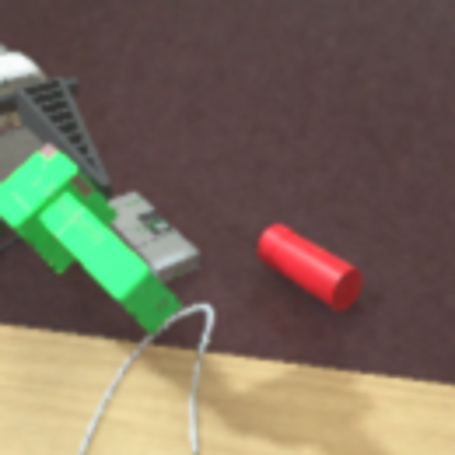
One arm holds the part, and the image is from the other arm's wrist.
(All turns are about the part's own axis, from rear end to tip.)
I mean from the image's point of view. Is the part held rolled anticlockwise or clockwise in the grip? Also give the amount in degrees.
anticlockwise, 29.1°
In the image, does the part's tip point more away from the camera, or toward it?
toward
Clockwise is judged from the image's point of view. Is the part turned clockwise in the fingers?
no
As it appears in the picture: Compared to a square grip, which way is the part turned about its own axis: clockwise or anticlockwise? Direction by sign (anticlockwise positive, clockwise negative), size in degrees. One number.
29.1
